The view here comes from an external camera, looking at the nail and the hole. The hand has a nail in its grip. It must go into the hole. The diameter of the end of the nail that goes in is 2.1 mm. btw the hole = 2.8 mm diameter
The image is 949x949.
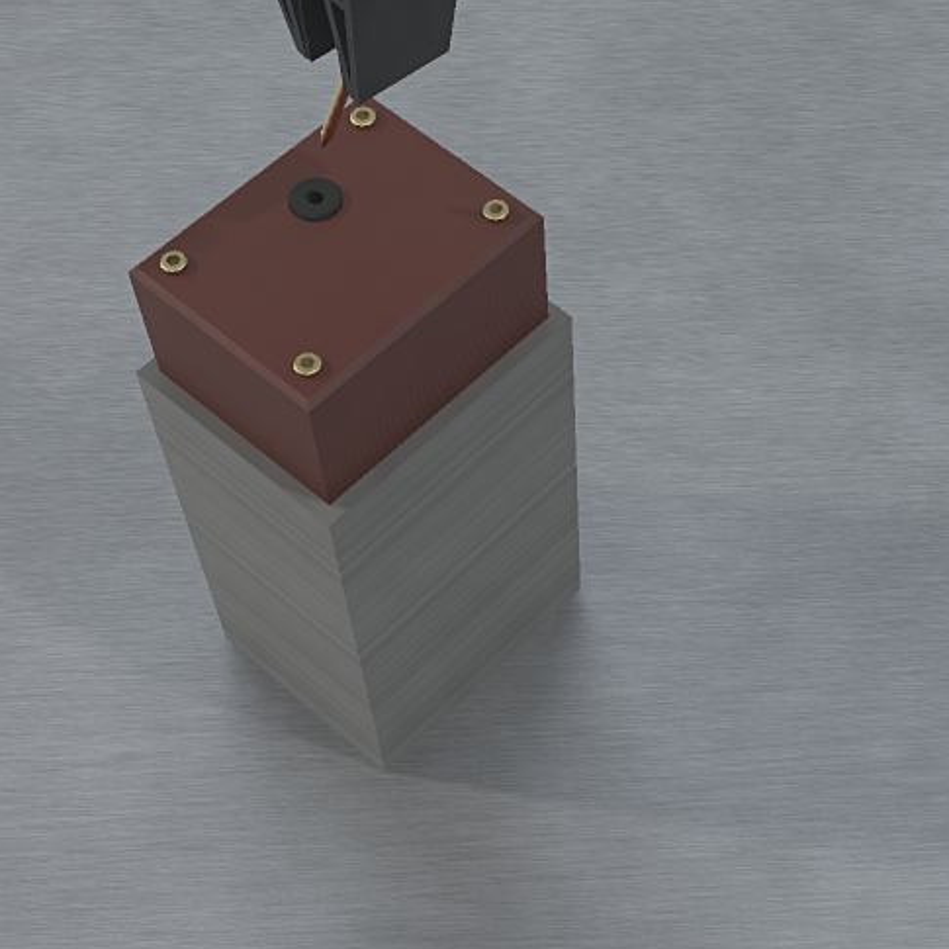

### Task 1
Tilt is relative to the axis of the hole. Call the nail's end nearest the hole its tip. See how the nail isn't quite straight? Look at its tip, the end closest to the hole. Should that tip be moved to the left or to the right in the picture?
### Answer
Right
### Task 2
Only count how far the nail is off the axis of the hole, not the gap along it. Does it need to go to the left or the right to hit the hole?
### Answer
left
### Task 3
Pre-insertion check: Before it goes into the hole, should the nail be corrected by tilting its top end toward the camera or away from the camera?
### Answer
Its top end should be tilted 10° away from the camera.
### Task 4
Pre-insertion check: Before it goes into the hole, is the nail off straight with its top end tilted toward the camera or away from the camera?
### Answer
Its top end is tilted 10° toward the camera.
